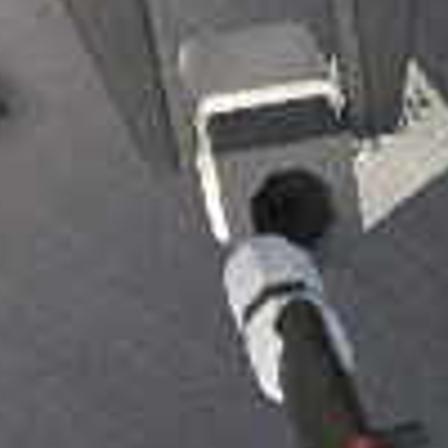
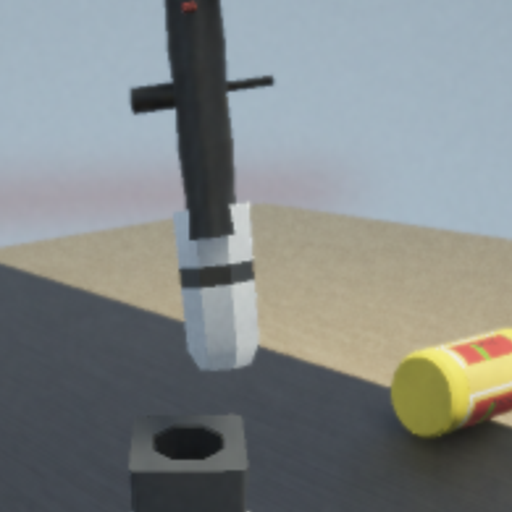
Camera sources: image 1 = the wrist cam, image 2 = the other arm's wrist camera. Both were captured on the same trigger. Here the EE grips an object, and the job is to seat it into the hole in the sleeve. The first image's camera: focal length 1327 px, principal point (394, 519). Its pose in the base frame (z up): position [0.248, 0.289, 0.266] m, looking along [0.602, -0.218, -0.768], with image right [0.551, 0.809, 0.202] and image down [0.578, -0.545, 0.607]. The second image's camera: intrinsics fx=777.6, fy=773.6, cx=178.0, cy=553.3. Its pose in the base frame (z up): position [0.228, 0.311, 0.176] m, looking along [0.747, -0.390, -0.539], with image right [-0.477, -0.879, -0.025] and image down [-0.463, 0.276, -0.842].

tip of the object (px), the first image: (262, 261)
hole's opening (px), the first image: (293, 211)
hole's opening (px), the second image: (188, 441)
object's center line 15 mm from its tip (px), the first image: (299, 351)
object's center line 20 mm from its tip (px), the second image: (209, 185)
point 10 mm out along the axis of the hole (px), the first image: (305, 245)
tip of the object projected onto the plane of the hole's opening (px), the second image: (224, 438)
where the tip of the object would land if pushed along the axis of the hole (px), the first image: (252, 225)
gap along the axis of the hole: 10.2 mm
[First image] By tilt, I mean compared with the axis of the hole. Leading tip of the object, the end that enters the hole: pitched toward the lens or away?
Toward the lens
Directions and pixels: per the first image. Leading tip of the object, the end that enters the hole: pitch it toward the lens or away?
Away
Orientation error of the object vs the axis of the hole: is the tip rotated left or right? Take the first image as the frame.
left
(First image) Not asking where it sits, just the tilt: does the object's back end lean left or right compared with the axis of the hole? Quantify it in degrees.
4° right
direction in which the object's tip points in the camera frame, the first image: [-0.30, -0.69, 0.65]
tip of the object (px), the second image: (225, 364)
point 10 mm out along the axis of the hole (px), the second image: (187, 369)
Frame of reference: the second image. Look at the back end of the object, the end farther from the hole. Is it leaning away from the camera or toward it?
Away
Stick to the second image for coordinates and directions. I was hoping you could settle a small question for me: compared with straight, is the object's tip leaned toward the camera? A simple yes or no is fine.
Yes
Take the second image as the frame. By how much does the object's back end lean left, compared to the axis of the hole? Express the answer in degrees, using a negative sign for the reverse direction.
6
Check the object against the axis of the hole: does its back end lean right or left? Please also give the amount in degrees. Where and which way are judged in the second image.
6° left
